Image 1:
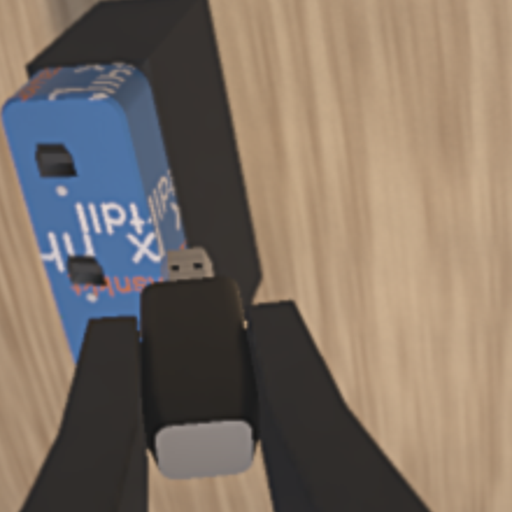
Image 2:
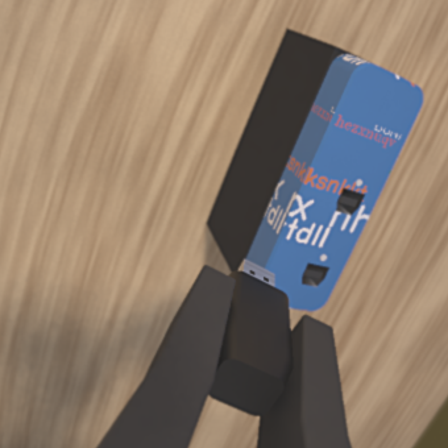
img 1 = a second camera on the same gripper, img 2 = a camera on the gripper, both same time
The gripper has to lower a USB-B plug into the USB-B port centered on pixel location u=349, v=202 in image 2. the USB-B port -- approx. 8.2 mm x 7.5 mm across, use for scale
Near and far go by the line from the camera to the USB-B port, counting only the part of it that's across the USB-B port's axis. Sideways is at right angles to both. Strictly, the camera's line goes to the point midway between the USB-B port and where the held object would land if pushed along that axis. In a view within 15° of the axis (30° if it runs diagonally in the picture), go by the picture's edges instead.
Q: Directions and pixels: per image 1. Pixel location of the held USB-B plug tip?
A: (186, 267)
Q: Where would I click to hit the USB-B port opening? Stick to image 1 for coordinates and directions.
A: (85, 270)
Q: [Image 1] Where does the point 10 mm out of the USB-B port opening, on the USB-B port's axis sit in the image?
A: (64, 298)
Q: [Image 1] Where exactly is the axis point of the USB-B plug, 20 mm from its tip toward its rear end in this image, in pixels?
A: (193, 340)
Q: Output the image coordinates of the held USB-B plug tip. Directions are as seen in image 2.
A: (252, 278)
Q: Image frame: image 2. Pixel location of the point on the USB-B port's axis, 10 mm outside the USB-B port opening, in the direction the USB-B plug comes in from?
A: (365, 217)
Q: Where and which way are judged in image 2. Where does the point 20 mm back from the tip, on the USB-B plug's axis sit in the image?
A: (249, 319)
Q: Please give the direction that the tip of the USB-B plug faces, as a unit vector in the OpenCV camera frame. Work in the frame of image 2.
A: [-0.06, -0.30, 0.95]
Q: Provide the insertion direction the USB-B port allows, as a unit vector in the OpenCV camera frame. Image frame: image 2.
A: [-0.38, -0.41, 0.83]
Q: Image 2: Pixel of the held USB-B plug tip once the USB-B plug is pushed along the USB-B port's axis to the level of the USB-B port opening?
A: (225, 231)
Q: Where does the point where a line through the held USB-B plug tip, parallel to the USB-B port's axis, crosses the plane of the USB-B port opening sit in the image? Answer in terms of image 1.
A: (226, 192)
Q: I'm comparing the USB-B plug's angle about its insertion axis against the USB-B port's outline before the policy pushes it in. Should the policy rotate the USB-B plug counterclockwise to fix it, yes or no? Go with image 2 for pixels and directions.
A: Yes.
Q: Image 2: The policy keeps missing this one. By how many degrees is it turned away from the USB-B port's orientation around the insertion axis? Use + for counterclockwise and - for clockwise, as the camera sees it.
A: -7°
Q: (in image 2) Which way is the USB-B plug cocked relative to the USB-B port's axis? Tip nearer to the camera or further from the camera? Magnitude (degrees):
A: 18 degrees further
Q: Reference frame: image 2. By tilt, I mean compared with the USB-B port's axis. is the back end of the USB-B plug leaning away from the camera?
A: no
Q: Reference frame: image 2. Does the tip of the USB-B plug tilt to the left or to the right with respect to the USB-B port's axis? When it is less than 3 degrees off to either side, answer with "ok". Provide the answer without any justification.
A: right
